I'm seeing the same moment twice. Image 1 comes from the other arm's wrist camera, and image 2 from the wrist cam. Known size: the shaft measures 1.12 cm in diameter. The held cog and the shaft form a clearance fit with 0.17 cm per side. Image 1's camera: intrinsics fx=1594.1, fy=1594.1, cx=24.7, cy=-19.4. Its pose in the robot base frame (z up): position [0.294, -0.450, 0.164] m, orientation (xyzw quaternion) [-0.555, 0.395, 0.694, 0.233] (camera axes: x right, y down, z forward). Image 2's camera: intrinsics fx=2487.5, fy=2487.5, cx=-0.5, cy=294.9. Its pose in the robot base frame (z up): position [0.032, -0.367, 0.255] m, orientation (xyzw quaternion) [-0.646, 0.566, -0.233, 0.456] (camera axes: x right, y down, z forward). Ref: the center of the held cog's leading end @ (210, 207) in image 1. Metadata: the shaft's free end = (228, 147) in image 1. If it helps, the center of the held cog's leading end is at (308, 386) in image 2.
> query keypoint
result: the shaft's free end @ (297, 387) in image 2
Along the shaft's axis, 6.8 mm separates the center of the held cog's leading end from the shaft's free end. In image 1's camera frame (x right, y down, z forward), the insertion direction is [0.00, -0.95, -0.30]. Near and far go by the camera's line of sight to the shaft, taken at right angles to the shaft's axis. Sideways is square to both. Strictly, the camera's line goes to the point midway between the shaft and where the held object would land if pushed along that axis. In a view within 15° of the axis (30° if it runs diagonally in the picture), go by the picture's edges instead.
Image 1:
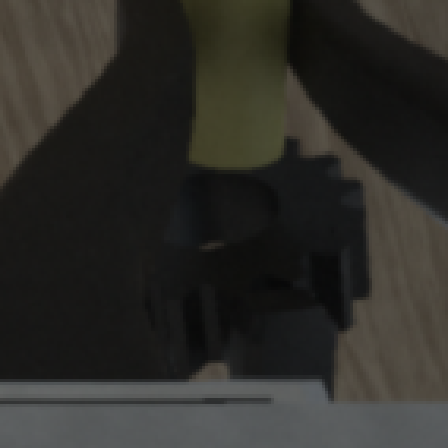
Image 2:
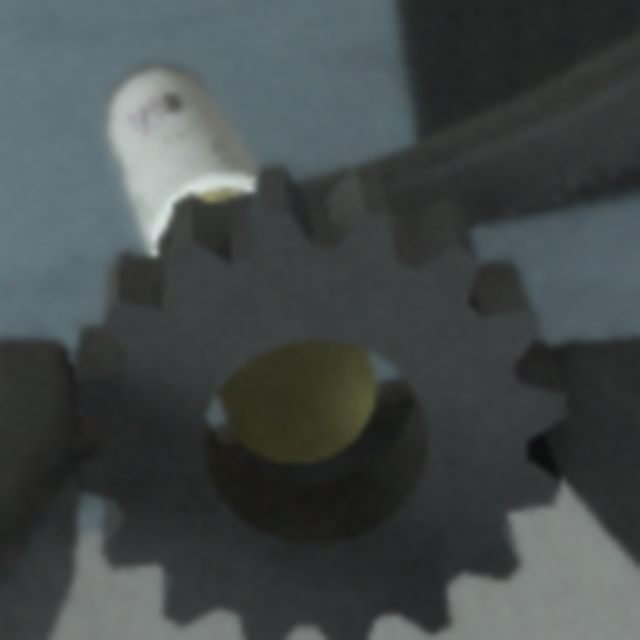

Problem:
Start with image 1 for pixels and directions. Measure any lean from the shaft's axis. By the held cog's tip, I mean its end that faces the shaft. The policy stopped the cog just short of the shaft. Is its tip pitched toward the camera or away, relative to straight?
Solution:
Its tip is pitched toward the camera.

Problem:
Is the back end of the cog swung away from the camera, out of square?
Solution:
Yes

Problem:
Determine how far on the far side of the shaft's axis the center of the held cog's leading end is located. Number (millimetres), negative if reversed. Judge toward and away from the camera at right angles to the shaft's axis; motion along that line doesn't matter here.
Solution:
-1

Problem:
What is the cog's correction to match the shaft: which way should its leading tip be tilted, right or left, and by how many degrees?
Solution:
Right, 7 degrees

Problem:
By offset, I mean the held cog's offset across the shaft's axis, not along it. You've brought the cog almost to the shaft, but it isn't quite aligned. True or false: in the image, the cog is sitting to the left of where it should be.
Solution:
True

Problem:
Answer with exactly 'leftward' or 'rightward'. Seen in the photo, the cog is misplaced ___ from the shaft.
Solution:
leftward
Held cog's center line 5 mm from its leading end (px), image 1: (214, 247)
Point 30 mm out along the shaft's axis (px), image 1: (219, 399)
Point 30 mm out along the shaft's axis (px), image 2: (359, 508)
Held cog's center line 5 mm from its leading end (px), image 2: (312, 416)
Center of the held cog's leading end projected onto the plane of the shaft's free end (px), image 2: (296, 363)
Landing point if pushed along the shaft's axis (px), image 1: (212, 148)
